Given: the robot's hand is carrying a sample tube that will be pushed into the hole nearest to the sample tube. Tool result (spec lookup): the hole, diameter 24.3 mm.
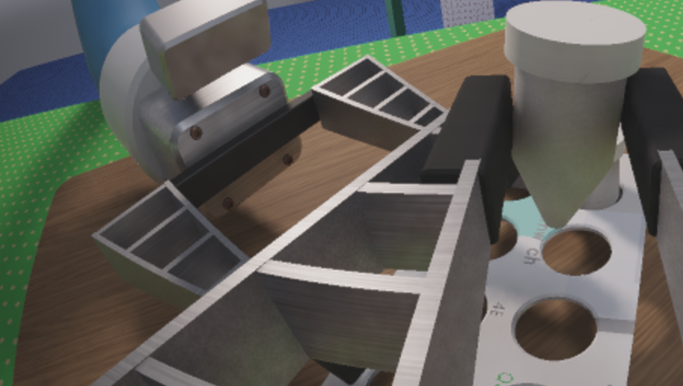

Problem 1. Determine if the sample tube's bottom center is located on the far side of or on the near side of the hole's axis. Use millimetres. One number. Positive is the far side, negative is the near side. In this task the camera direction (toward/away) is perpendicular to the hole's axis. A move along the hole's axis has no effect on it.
-0.5

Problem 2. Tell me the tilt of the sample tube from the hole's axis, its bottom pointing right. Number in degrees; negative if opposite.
-7.5
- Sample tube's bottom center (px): [555, 221]
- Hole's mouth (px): [555, 325]
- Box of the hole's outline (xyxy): [513, 295, 597, 359]
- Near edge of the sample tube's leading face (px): [556, 228]
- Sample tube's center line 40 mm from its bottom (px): [571, 62]
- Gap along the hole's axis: 43.5 mm
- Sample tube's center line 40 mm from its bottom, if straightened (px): [544, 62]
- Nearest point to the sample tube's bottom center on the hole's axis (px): [543, 220]
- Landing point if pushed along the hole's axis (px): [565, 326]
